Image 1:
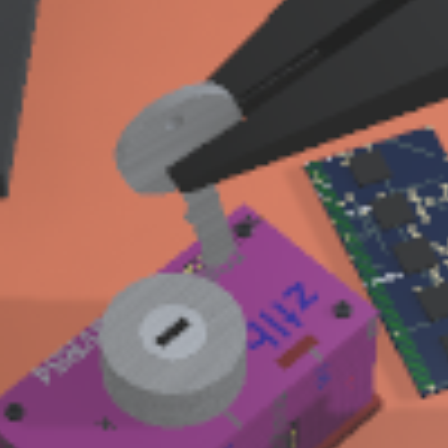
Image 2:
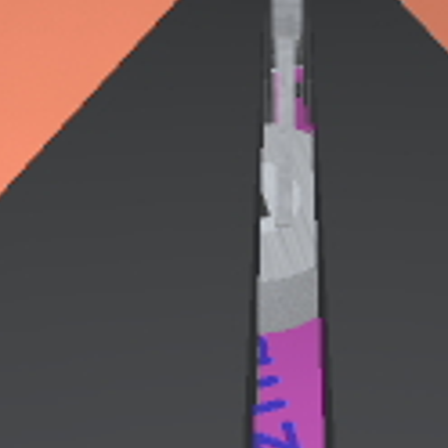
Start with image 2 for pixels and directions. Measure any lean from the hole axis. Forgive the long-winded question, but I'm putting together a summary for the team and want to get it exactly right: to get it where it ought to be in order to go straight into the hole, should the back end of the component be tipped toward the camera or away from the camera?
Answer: Toward
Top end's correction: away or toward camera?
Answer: toward
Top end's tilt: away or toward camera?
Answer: away
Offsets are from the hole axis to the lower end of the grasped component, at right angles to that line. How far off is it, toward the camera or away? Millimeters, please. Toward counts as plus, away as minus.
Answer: +13.6 mm
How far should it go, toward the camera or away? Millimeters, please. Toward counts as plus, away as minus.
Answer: -13.6 mm
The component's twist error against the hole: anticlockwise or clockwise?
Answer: The twist error is clockwise.
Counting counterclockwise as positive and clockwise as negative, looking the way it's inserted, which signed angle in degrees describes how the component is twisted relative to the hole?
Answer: -16°
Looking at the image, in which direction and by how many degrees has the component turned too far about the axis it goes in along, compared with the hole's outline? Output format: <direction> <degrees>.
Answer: clockwise 16
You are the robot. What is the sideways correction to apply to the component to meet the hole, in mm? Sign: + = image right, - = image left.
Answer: -4.0 mm
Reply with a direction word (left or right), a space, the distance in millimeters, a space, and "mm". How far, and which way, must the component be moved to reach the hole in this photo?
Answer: left 4.0 mm
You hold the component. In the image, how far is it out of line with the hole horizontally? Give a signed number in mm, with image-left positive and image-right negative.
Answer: -4.0 mm
